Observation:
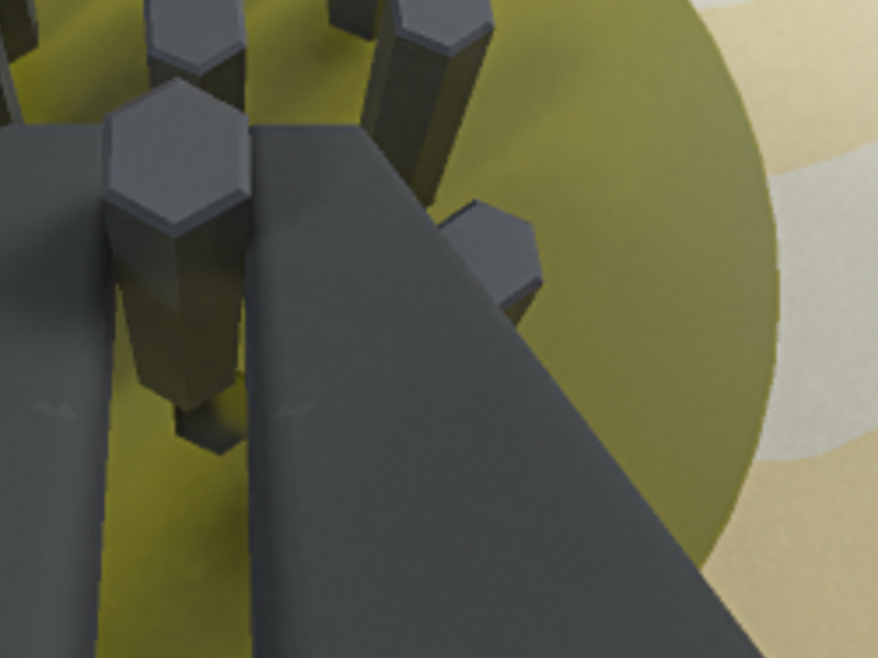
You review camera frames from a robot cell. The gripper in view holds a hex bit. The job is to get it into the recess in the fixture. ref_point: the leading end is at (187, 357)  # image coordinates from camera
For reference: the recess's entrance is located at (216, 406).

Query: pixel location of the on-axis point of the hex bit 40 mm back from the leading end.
(176, 177)

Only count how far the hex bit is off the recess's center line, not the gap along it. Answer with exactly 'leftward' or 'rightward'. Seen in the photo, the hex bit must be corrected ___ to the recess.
rightward

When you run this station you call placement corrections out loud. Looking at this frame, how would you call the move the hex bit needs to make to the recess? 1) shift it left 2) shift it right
2

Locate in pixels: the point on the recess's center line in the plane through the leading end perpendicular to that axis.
(216, 345)

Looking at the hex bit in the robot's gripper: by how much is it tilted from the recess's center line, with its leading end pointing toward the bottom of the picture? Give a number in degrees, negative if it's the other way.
-3.0

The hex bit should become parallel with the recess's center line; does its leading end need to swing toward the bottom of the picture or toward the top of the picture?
Down

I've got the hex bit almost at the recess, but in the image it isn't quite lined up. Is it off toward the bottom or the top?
bottom

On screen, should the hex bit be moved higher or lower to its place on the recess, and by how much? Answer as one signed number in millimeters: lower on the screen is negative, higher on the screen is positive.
+0.9 mm

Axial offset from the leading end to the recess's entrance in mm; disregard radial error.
Unclear from nearly end-on: probably 12 to 26 mm. A look from the side would settle it.

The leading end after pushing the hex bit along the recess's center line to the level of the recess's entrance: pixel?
(190, 417)

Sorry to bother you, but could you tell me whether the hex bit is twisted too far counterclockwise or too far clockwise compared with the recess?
Clockwise

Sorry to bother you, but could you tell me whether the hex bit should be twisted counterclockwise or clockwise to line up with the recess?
Counterclockwise

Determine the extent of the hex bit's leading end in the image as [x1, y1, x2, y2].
[146, 313, 228, 402]

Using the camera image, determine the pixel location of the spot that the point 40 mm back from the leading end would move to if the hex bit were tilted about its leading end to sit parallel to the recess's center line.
(176, 137)

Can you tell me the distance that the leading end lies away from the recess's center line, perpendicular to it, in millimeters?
2.3 mm
